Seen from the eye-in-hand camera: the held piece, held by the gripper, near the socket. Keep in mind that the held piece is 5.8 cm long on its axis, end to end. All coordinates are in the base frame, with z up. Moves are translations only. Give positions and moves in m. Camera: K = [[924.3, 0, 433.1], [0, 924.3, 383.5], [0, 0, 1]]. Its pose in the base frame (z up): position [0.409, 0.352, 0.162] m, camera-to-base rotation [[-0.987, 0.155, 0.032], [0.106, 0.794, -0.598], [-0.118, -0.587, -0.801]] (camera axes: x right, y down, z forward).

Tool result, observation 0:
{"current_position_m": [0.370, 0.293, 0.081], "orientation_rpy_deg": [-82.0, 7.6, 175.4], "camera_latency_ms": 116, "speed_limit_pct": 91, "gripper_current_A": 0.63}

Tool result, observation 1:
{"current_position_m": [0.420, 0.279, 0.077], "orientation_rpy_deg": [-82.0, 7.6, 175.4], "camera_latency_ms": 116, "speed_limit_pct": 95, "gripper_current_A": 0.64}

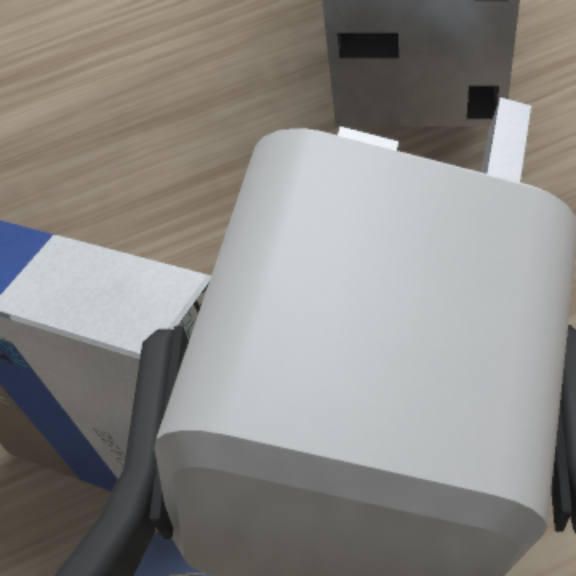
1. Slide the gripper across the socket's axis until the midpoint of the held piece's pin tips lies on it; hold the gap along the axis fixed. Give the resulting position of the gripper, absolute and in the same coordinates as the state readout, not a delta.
[0.419, 0.280, 0.080]
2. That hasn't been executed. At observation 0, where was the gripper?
[0.370, 0.293, 0.081]
